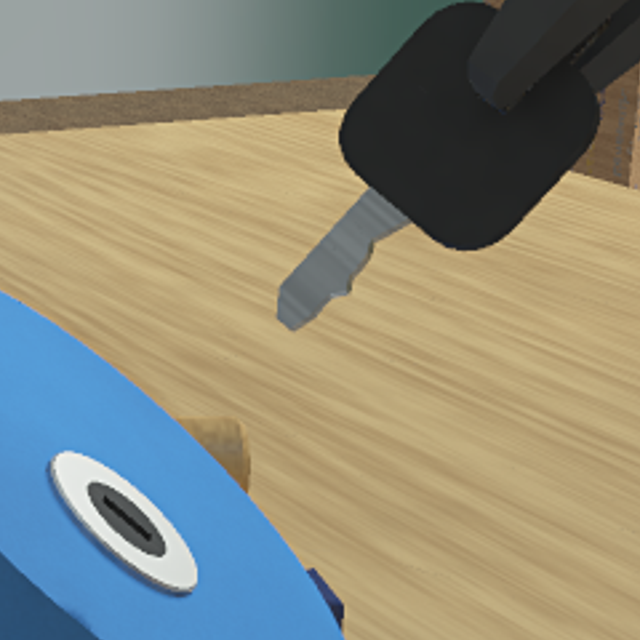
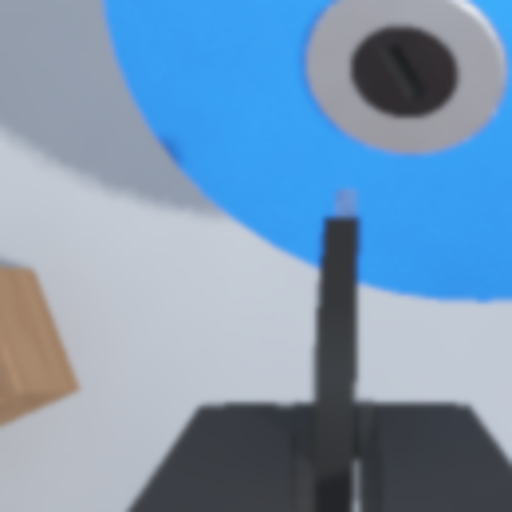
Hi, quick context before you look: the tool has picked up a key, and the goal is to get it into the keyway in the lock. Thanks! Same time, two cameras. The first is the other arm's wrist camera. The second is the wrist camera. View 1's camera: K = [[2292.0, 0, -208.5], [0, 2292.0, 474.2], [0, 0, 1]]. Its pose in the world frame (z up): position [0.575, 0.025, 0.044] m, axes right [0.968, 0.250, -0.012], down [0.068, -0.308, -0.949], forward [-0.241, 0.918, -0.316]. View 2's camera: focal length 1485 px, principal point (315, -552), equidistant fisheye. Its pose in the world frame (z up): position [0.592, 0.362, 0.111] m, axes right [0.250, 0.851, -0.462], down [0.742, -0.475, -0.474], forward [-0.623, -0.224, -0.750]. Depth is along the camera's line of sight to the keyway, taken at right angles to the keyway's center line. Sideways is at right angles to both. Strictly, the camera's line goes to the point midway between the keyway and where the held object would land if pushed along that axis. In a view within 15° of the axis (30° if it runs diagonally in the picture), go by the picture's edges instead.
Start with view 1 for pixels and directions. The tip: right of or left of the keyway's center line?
left
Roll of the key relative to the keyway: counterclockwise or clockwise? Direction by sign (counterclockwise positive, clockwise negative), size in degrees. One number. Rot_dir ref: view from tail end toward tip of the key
-29
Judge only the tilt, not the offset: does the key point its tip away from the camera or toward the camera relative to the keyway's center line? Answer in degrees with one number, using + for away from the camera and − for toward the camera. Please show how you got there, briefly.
If it were straight, the key would be seen about 77° from end-on
It's seen about 88° from end-on
Its tail end leans 88 - 77 = 11° away from the camera, so its tip points toward the camera
So: -11
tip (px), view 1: (284, 325)
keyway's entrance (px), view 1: (126, 519)
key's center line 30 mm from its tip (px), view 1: (459, 134)
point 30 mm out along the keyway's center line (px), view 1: (289, 349)
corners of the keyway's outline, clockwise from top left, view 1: (104, 495), (151, 535), (149, 542), (101, 502)
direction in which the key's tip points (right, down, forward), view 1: [-0.64, 0.74, 0.22]
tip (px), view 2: (346, 204)
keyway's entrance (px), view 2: (404, 72)
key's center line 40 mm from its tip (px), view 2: (334, 450)
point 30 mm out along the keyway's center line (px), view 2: (359, 212)
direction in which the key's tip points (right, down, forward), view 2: [0.04, -0.01, 1.00]
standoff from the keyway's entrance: 31.7 mm
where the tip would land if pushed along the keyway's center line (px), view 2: (395, 56)
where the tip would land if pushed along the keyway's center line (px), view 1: (112, 506)
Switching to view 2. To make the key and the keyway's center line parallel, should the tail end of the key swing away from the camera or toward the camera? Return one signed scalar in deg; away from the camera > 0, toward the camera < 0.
+7
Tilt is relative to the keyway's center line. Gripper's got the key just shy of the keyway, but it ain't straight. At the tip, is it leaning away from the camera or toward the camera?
Away
